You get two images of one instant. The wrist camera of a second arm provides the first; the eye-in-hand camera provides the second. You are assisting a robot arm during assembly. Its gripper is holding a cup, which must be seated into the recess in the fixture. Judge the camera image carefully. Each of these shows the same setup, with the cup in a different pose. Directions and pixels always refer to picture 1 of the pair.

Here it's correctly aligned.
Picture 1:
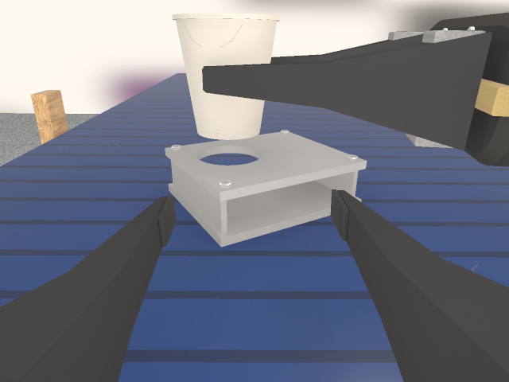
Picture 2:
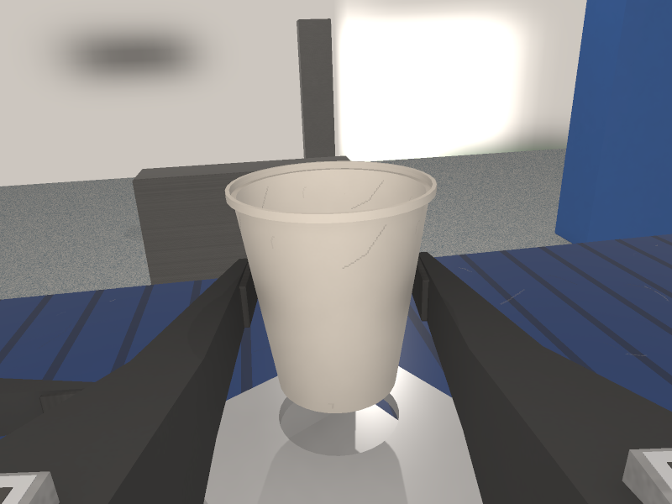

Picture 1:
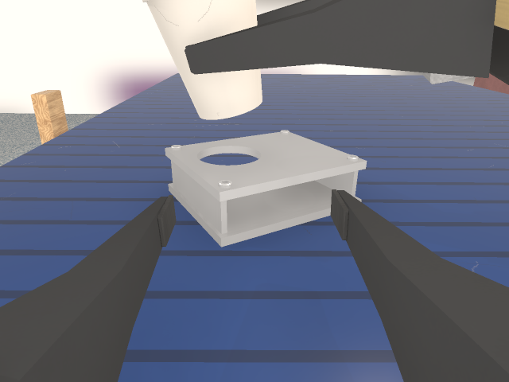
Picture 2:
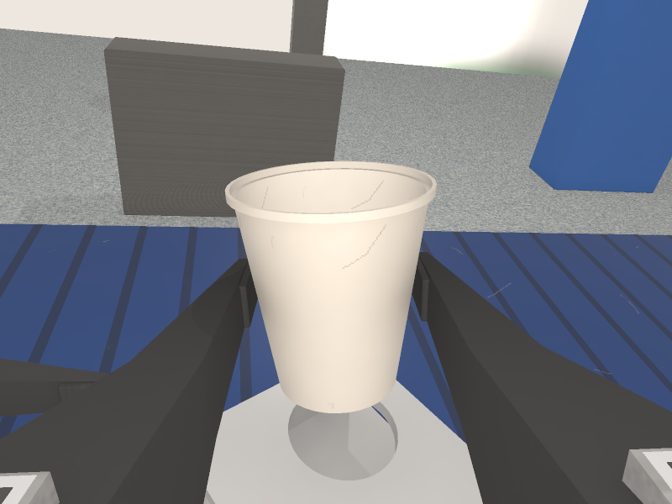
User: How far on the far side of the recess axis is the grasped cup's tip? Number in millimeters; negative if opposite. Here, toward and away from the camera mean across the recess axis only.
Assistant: -6
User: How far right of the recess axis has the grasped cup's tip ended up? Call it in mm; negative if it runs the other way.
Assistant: 1
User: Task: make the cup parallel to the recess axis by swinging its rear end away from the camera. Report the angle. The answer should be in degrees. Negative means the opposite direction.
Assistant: 6
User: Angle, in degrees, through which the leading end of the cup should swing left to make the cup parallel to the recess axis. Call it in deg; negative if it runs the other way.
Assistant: 13
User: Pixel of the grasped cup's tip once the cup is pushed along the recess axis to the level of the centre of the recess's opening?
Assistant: [231, 157]

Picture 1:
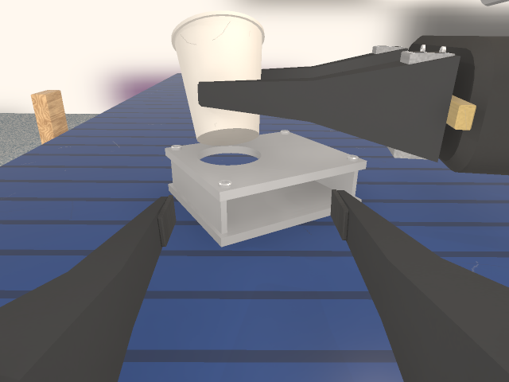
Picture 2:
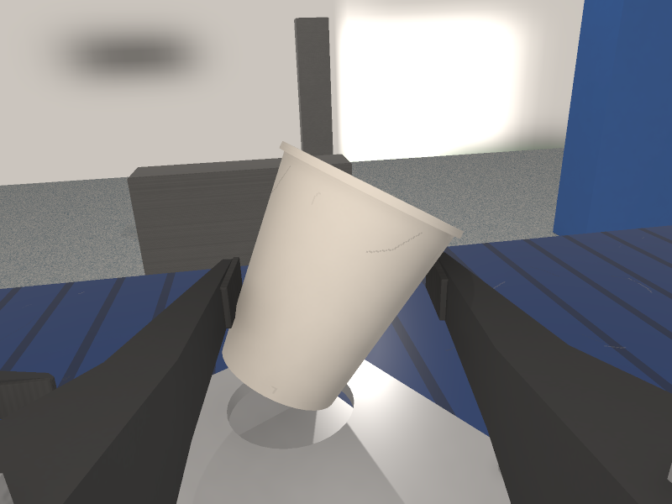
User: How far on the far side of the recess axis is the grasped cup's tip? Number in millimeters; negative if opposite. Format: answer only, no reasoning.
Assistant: -3
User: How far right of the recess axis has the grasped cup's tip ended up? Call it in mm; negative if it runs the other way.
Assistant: 0
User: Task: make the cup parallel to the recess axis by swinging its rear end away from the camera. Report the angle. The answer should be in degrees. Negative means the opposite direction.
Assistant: -30
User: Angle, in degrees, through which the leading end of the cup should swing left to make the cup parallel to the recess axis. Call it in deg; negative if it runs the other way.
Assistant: 4
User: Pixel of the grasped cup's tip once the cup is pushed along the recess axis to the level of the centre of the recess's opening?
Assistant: [228, 156]
